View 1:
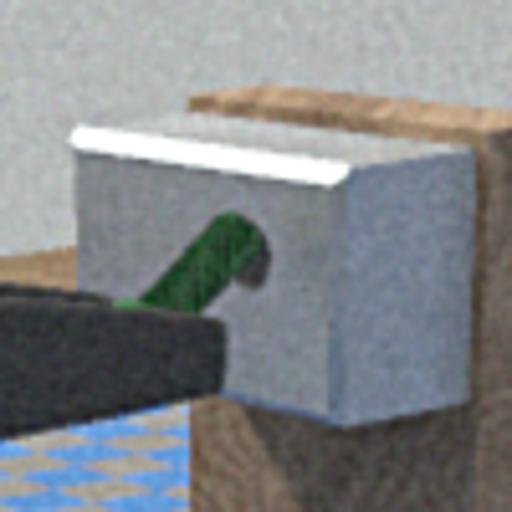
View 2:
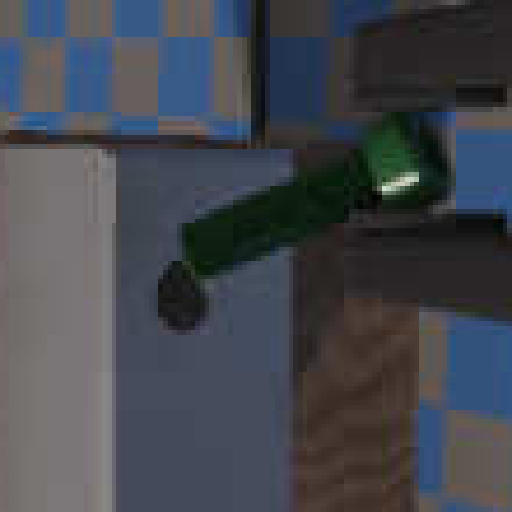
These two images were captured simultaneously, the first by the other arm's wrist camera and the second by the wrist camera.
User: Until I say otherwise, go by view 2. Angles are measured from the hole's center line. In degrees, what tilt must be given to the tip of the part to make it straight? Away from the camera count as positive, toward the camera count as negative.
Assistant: +19°
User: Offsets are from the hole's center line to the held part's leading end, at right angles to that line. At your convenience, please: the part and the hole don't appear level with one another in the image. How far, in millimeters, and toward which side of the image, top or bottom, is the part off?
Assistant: Toward the top, 4.2 mm
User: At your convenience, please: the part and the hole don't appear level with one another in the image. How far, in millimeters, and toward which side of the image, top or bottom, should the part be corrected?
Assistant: Toward the bottom, 4.2 mm
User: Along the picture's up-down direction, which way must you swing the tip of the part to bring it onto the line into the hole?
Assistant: Upward
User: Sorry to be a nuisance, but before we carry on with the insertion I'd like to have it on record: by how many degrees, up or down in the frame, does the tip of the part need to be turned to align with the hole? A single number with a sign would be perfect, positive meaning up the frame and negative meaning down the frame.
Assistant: +23°
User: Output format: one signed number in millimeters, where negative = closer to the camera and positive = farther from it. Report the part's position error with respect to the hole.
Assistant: -3.5
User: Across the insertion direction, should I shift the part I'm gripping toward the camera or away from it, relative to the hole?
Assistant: I should shift it away from the camera.
